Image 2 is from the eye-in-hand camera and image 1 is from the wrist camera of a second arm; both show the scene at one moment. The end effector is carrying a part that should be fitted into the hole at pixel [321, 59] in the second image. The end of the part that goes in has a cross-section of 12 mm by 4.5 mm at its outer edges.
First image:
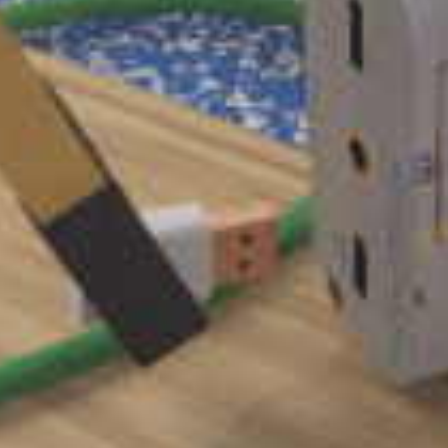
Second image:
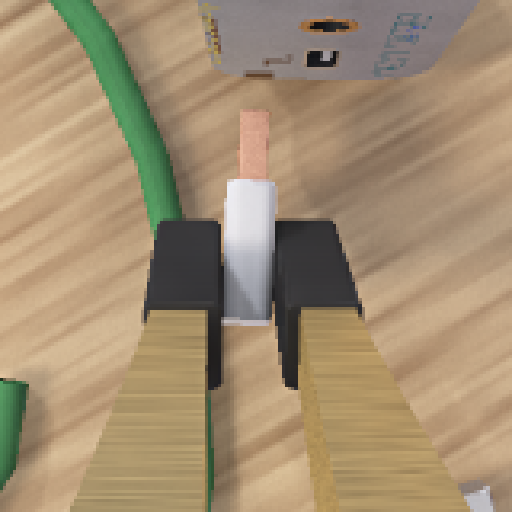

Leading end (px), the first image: (272, 237)
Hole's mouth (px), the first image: (361, 266)
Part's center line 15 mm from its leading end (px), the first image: (186, 255)
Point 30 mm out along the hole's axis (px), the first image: (190, 320)
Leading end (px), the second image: (254, 118)
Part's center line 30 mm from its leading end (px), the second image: (246, 298)
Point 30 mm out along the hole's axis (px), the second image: (322, 235)
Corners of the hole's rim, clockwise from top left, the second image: (308, 50), (338, 51), (334, 67), (305, 67)
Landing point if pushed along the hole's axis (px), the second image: (254, 56)
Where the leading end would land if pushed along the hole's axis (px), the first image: (330, 219)
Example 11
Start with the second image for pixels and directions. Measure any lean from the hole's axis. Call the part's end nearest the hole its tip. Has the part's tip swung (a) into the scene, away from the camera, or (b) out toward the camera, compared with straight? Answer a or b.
a
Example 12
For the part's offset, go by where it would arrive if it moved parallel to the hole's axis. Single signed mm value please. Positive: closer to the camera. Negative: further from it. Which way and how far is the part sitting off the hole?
2.2
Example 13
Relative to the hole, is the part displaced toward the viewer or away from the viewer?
Toward the viewer
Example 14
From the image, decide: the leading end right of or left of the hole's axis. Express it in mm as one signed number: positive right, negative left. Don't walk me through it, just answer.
-11.3
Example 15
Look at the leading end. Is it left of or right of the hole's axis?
Left
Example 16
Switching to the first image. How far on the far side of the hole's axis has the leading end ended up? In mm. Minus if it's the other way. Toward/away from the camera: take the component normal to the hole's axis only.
7.3
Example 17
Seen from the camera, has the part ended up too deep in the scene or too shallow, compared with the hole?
Too deep
